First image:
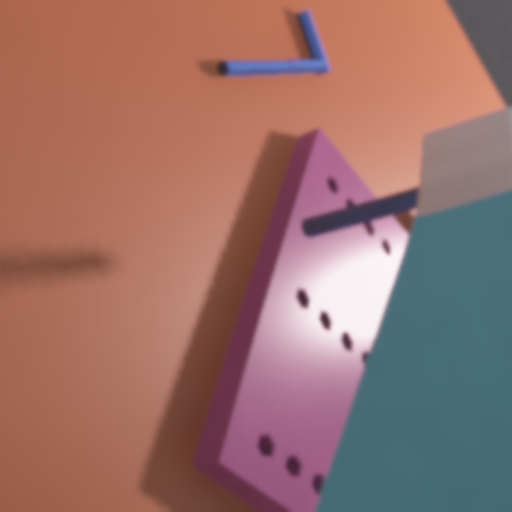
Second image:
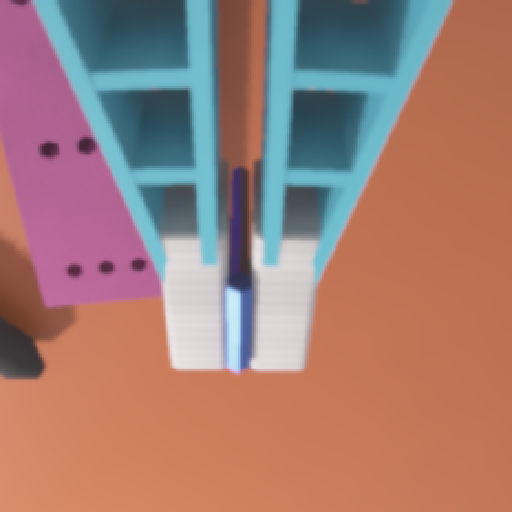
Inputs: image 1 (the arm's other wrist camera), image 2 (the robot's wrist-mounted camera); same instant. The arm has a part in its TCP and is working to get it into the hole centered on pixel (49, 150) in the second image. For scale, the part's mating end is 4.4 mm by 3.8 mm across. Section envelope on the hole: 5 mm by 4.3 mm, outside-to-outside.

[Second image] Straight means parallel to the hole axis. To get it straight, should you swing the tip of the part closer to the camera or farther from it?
farther
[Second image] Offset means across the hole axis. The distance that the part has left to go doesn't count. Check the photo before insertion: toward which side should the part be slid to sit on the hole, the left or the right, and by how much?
The left, 43 mm
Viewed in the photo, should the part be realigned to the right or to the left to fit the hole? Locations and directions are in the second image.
Left
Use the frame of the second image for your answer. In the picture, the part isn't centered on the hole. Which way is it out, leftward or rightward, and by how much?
Rightward, 43 mm
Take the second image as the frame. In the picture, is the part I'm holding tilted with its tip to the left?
No
